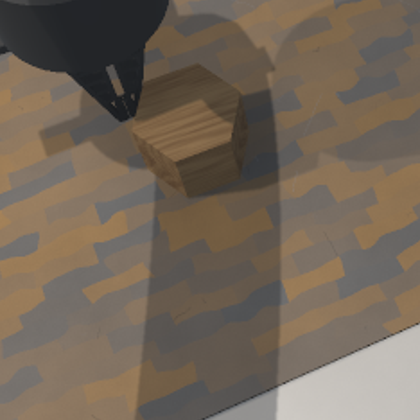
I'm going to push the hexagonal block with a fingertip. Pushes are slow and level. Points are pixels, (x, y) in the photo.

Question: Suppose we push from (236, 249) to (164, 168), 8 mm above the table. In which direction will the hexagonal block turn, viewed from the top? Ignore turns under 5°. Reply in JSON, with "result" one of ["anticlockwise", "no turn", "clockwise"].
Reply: {"result": "clockwise"}
